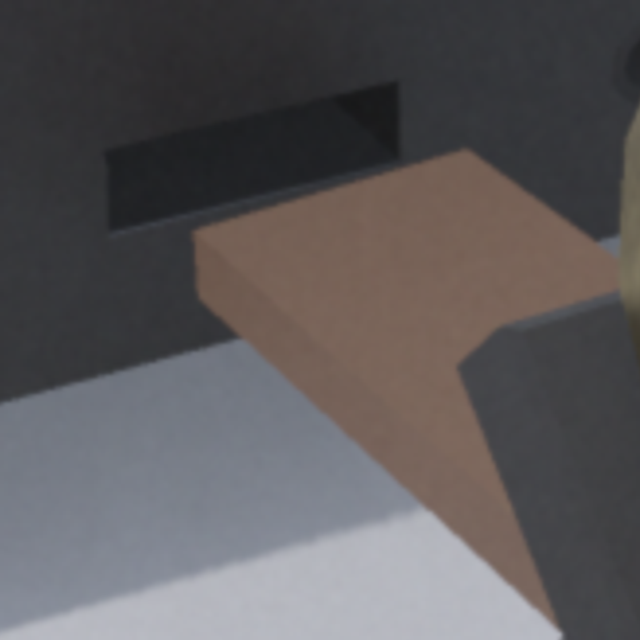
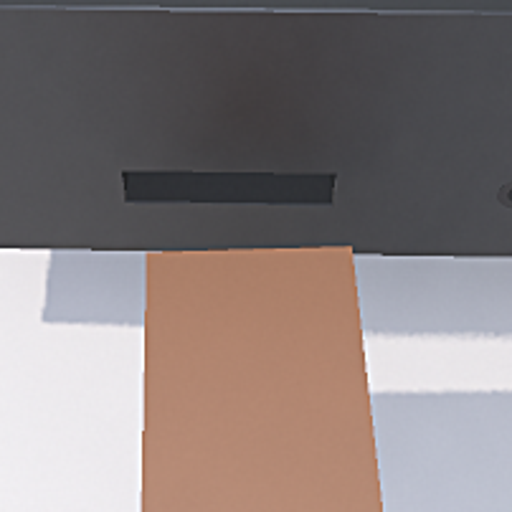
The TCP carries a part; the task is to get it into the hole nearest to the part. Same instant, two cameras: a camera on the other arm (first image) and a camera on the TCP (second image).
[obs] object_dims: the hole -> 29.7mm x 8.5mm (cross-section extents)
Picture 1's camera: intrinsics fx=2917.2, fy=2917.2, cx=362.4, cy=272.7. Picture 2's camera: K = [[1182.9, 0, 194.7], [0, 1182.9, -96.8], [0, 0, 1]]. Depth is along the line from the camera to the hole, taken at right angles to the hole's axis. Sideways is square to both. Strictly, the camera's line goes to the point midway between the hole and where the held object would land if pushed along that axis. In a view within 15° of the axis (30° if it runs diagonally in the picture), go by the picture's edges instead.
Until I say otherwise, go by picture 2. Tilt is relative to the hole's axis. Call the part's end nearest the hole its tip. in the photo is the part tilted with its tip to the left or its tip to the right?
left

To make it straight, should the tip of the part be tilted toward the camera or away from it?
The tip should be tilted 2° toward the camera.

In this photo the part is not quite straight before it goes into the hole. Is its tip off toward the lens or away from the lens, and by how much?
Away from the lens, 2°

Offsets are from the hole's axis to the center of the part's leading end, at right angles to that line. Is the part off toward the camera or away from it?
away

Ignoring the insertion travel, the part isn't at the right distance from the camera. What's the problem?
It's too far from the camera.

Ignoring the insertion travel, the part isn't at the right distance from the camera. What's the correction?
Bring it closer to the camera.

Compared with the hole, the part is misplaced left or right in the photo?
Right

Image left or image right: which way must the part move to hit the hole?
Image left
